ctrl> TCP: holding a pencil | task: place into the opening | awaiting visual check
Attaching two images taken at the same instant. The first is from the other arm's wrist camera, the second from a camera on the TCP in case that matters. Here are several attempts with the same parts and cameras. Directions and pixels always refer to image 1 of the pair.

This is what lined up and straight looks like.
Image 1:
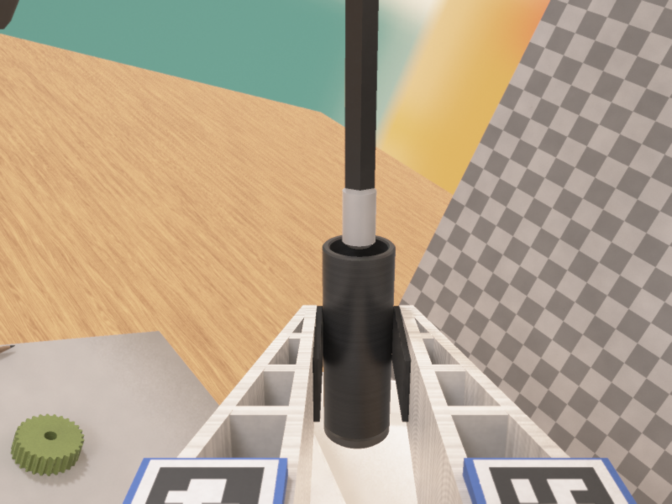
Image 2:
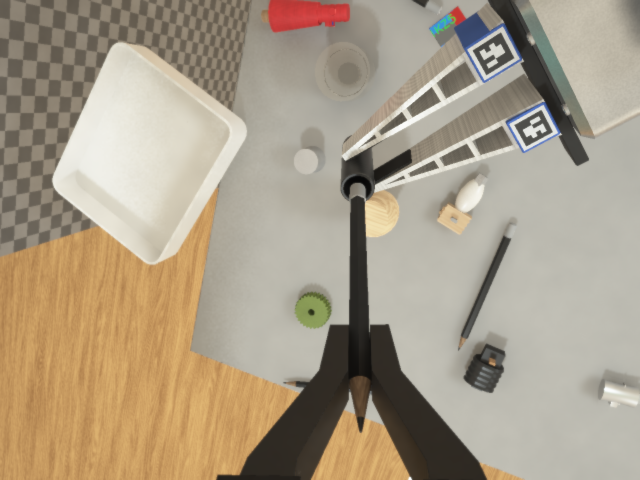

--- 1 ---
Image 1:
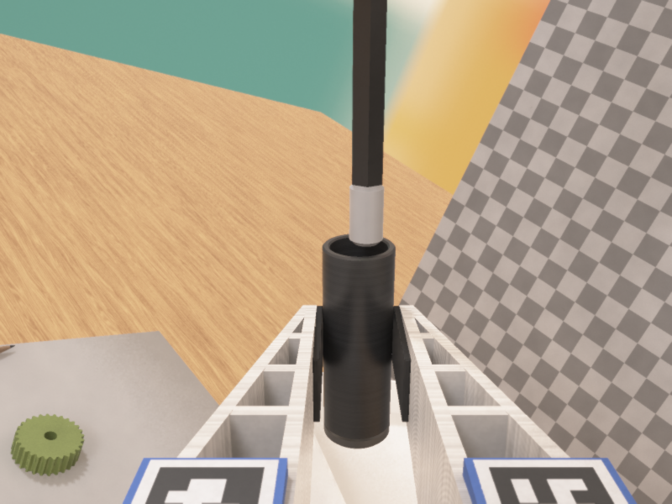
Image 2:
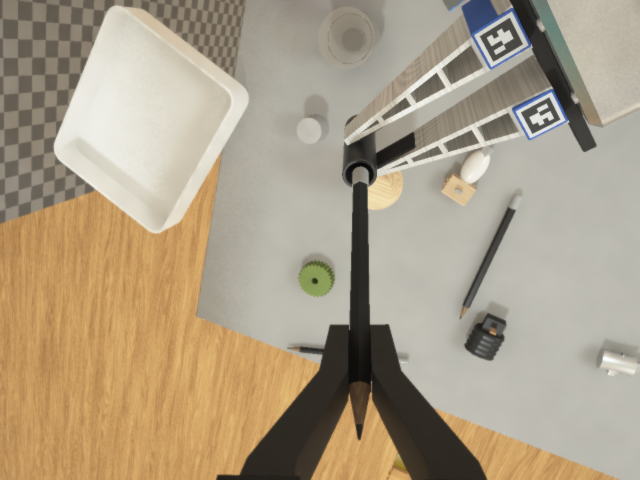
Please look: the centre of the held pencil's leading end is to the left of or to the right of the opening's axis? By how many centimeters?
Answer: right, 0.15 cm
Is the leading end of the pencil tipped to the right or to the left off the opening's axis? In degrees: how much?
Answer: 0°
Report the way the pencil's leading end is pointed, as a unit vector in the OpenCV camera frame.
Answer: [0.00, 0.93, 0.37]

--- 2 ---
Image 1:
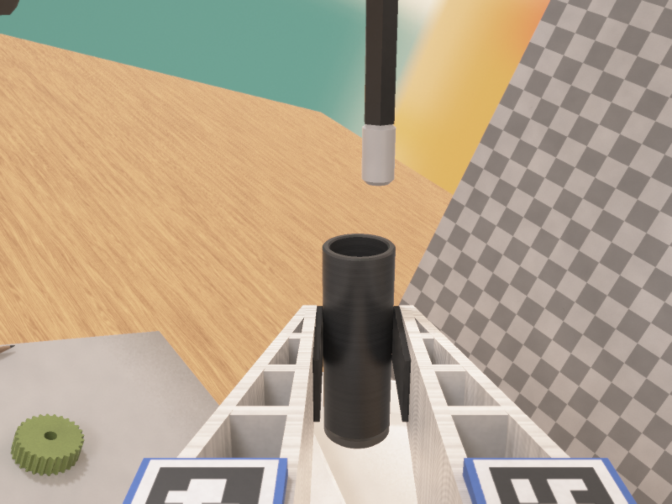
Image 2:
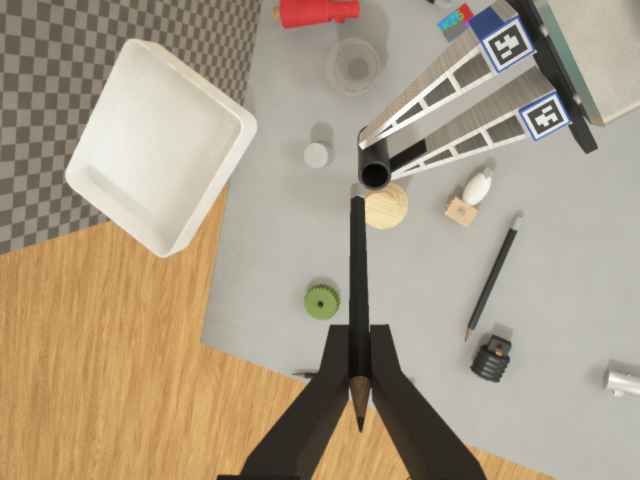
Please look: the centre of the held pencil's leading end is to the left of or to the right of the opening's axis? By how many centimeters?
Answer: right, 0.39 cm
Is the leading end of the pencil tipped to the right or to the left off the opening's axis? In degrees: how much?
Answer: 0°
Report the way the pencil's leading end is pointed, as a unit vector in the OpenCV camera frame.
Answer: [0.00, 0.93, 0.37]
